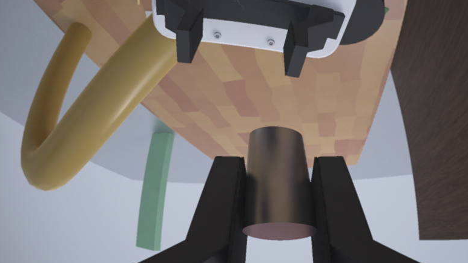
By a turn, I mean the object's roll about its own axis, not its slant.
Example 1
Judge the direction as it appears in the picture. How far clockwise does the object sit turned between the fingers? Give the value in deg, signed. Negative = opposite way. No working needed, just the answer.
7
